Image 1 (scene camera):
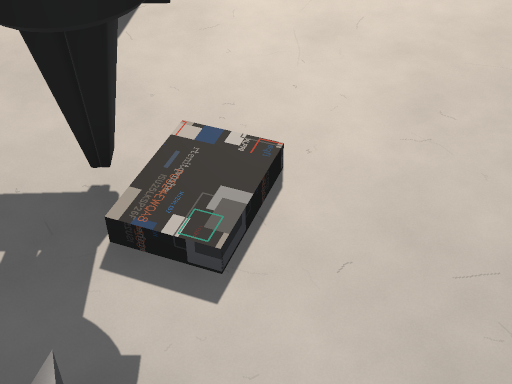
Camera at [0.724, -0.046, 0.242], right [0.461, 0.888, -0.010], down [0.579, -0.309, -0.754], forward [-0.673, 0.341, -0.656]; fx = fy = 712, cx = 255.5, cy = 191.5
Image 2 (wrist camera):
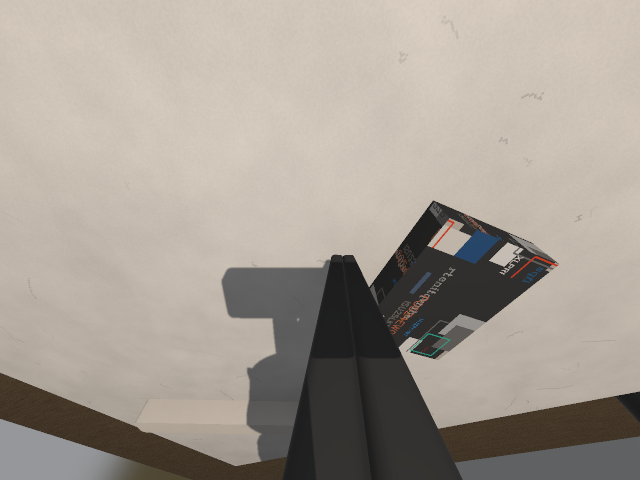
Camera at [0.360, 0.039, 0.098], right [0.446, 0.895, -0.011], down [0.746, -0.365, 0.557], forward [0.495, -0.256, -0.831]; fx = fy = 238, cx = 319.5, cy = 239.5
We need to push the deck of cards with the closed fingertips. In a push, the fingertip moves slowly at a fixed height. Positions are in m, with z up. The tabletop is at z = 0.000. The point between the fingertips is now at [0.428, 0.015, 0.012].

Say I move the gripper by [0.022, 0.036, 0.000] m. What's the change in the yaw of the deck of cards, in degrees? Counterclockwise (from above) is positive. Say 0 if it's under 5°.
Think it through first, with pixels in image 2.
The push goes from [341, 266] to [430, 272].
In image 2, it goes mostly right.
The center of mass is at [436, 293]. Projected to the push's height, it's at [439, 299].
The push's line passes above the center of mass.
Pushing right, above the center of mass, turns it clockwise.
Answer: -14
